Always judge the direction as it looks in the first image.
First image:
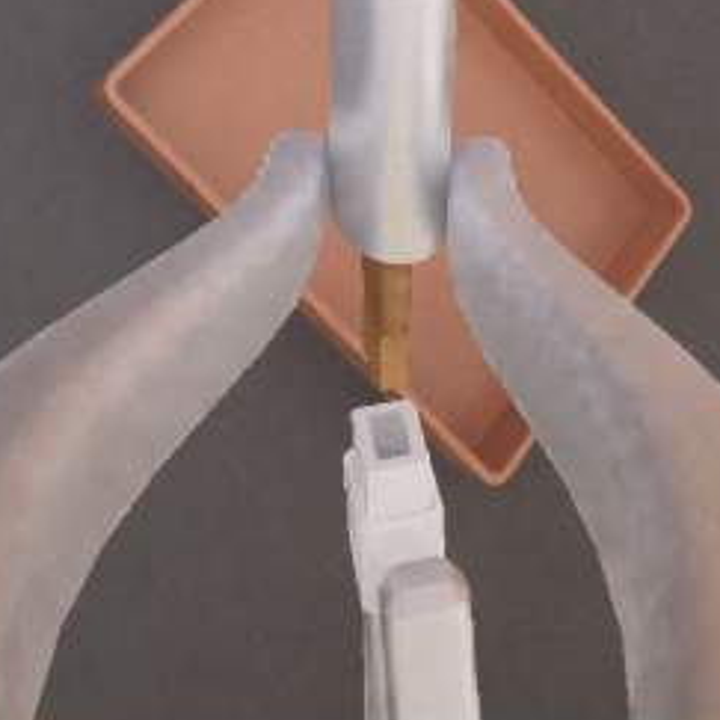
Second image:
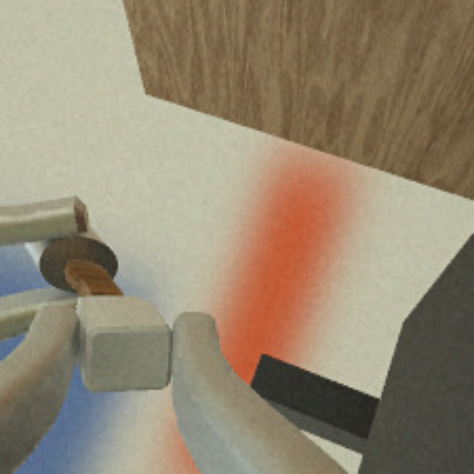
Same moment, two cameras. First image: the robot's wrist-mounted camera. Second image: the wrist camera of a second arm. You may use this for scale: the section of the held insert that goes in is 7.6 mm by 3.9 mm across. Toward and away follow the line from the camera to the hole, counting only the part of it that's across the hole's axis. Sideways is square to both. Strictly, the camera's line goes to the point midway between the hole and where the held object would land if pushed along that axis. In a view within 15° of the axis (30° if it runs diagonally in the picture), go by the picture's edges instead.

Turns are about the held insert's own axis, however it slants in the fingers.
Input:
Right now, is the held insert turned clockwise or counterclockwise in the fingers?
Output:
Counterclockwise
